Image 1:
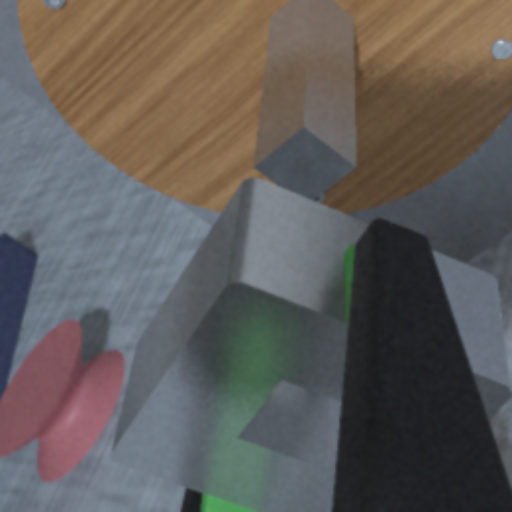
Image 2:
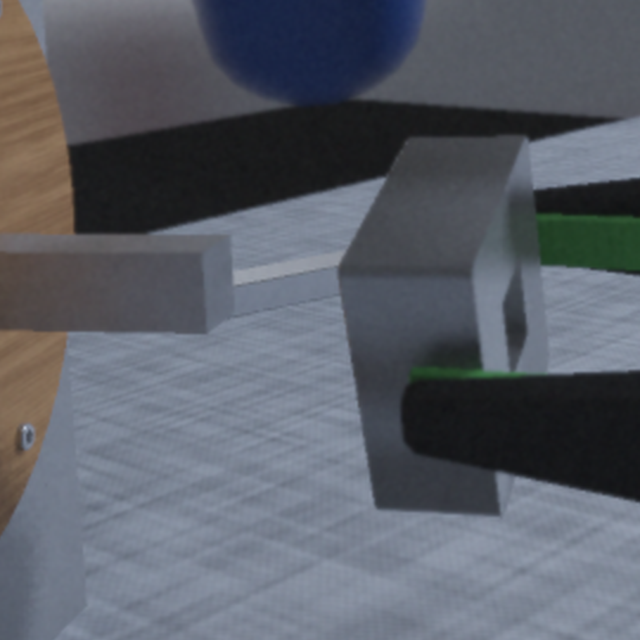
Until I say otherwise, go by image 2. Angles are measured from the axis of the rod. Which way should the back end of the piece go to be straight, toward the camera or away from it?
Away from the camera, by 2°.

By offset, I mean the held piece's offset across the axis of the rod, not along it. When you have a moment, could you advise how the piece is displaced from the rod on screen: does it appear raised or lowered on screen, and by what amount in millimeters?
Lowered, 4.4 mm

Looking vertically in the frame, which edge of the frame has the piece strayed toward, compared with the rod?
The bottom edge

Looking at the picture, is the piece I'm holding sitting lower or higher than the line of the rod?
lower
